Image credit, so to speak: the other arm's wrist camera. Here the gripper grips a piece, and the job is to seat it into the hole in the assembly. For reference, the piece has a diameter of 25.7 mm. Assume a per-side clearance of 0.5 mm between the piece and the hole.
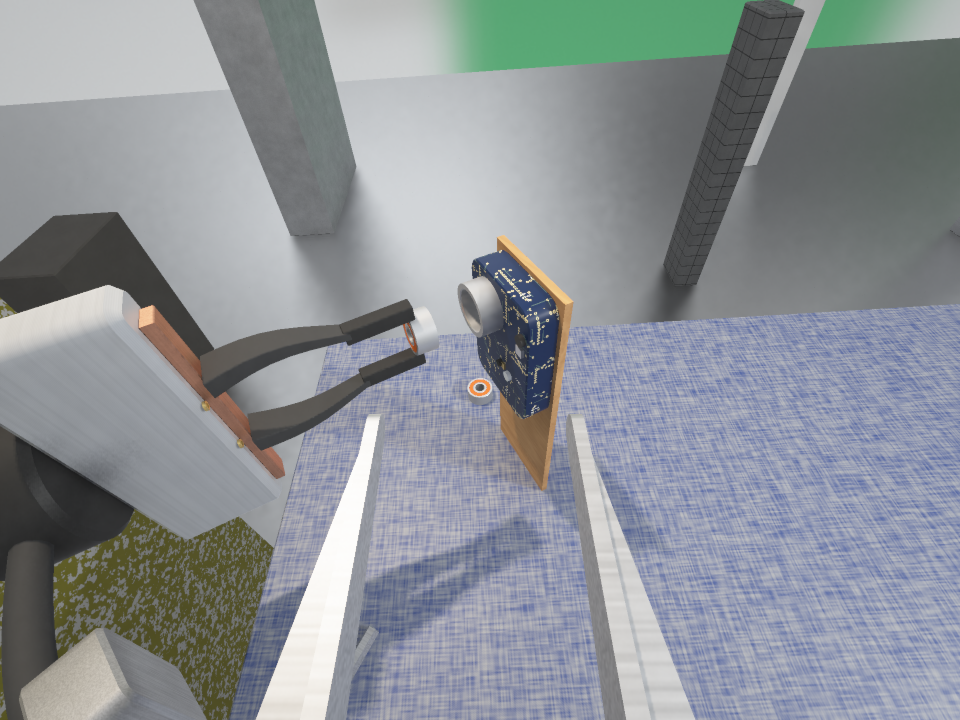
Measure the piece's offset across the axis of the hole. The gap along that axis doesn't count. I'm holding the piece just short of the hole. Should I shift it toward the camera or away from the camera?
I should shift it away from the camera.
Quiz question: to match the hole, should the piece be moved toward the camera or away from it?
Away from it
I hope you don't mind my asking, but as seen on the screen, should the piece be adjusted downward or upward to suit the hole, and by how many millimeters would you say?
Upward, 1.0 mm
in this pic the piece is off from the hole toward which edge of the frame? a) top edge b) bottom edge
b
